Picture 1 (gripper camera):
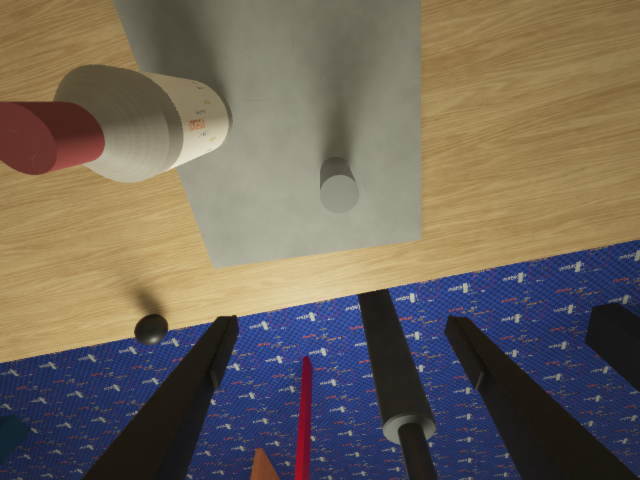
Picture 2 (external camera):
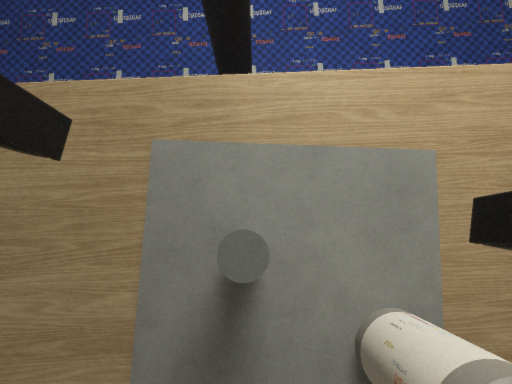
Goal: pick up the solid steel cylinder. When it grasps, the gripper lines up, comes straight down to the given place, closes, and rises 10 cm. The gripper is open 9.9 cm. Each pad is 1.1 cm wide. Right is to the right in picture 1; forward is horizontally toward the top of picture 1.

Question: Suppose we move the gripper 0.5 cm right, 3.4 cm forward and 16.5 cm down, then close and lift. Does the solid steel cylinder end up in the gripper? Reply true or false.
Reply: true

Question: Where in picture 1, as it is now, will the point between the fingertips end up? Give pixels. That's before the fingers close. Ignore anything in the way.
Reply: (337, 174)
